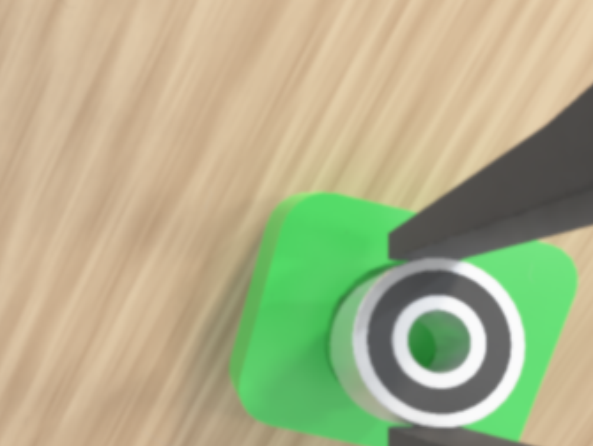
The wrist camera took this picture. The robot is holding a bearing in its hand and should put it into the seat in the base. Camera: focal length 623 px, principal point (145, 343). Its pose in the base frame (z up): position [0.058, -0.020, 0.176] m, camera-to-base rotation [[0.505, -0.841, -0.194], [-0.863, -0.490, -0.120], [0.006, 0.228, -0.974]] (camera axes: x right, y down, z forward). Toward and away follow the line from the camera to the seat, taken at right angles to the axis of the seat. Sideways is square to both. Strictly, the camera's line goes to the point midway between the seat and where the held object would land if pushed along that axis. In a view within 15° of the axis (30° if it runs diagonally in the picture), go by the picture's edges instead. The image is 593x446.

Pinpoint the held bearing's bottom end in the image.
(407, 347)
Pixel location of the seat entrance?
(400, 337)
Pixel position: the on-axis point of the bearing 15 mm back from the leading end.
(436, 342)
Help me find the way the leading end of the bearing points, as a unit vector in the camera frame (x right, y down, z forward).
[-0.01, 0.08, 1.00]
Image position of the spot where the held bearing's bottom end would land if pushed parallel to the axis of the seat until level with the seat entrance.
(388, 336)
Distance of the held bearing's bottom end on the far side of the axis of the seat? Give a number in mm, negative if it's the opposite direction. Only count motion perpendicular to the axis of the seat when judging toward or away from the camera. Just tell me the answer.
-3
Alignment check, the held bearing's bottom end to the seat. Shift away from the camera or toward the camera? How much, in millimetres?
Away, 3 mm
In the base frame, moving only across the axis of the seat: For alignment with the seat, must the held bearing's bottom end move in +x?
Yes
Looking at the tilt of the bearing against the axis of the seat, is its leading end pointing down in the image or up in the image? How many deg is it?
Down, 15.8°
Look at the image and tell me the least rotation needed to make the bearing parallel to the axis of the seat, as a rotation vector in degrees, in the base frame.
[9, -16, 0]
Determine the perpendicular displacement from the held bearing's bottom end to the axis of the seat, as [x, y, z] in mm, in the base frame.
[1.5, -2.9, 0.0]
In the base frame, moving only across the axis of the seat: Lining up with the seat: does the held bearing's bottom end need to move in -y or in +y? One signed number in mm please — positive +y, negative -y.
-3
